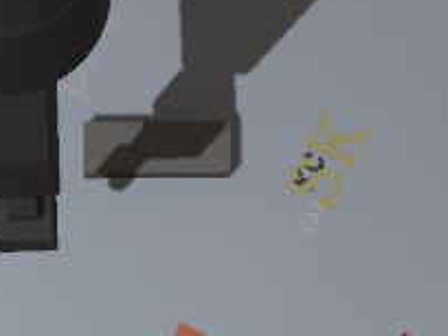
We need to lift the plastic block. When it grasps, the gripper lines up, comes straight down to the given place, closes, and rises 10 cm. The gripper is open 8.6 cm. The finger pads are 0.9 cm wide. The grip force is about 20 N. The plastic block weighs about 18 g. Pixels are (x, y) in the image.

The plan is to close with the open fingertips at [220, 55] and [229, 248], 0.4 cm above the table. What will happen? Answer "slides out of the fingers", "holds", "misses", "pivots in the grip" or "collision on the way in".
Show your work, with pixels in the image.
Way in: clear.
The fingers overlap it by 1.0 cm from their tips.
Width at the pads: 2.2 cm
Once gripped, the pads press on it head-on.
Weight: about 18 g
Center of mass: [156, 149], 3.0 cm horizontally from the middle of where it's gripped
The pads can hold that.
Answer: holds
